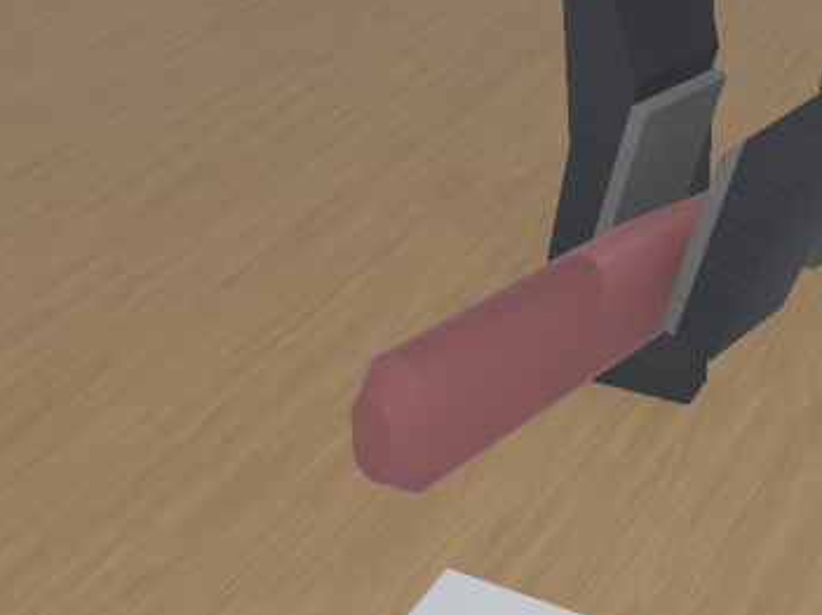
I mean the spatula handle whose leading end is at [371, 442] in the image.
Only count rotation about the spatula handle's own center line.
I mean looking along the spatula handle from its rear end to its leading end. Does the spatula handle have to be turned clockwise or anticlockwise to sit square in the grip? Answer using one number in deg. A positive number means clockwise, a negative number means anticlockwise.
-15

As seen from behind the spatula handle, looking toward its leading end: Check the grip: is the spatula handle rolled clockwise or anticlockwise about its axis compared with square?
Clockwise

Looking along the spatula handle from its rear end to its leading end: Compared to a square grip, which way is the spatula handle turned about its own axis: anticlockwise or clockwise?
Clockwise
